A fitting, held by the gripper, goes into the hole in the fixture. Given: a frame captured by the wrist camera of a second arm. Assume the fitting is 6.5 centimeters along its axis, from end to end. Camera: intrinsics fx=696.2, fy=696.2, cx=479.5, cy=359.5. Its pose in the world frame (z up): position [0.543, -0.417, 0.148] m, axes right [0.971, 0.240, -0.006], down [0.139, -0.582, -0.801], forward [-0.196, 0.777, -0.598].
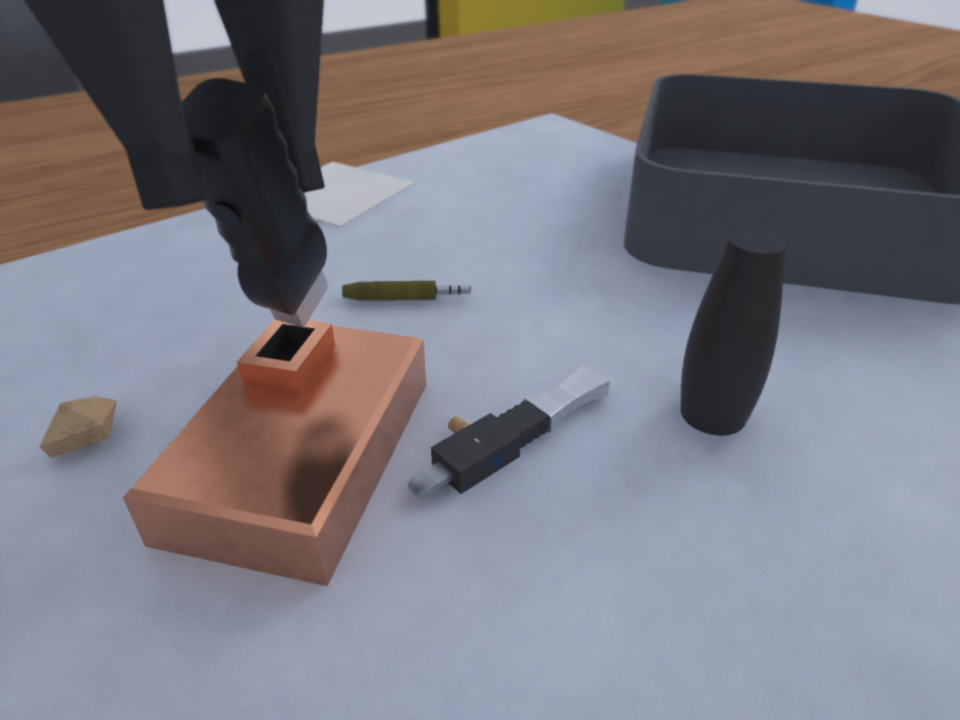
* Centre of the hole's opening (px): (286, 341)
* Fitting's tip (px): (302, 303)
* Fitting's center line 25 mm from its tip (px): (275, 243)
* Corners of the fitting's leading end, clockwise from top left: (301, 281), (327, 288), (304, 327), (277, 320)
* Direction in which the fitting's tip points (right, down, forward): [0.05, 0.54, 0.84]
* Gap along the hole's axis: 14.5 mm
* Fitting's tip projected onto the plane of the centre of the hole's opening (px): (310, 345)

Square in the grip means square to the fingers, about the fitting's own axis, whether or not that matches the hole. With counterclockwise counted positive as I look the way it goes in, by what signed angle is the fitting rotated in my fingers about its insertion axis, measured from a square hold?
3.6°

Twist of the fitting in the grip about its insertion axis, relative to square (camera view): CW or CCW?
CCW

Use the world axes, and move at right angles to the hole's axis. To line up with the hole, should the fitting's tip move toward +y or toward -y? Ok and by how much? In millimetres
0.2 mm +y

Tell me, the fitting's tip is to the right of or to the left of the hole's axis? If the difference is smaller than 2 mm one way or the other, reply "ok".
Right

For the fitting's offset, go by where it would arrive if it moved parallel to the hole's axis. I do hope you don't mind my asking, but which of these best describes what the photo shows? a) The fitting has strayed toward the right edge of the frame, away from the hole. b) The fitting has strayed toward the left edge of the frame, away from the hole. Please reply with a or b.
a

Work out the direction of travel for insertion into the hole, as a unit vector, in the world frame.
[0.00, 0.00, -1.00]

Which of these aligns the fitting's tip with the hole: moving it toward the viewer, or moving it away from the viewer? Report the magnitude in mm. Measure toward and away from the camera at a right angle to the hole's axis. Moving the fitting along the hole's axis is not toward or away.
4.3 mm away

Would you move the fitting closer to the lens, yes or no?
No

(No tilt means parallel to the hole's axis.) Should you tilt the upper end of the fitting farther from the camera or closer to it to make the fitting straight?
farther

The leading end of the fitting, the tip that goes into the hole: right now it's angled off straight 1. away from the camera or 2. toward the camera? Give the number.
1

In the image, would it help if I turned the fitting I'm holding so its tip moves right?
No

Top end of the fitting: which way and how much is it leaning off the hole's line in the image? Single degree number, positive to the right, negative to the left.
-9.0°

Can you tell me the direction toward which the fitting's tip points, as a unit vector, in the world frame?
[-0.04, 0.35, -0.93]

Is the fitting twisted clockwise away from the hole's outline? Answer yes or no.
Yes

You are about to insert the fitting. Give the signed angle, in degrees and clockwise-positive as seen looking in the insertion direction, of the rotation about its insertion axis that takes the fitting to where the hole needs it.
-6.4°
